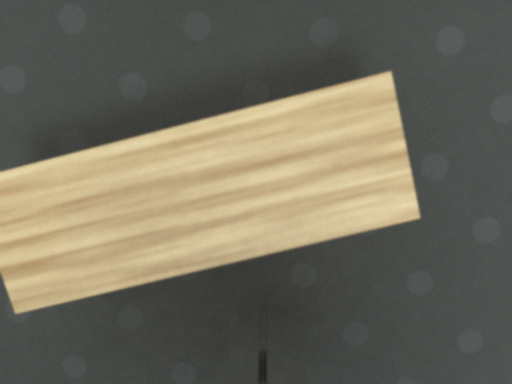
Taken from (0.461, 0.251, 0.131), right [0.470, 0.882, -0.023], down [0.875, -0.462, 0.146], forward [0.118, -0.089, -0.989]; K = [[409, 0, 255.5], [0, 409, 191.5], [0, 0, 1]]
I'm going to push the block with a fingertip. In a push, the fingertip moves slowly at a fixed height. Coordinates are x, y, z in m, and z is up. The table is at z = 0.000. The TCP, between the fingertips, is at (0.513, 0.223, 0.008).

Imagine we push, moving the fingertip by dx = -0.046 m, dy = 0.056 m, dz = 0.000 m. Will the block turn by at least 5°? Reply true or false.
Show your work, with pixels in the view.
The push goes from (263, 318) to (357, 104).
In the view, it goes mostly up.
The center of mass is at (202, 190). Projected to the push's height, it's at (205, 187).
The push's line passes right of the center of mass.
Pushing up, right of the center of mass, turns it counterclockwise.
Answer: true

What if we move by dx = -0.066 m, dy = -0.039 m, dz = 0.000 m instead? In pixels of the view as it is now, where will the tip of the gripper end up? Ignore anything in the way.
(49, 193)

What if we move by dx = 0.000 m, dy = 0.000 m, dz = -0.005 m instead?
(263, 311)
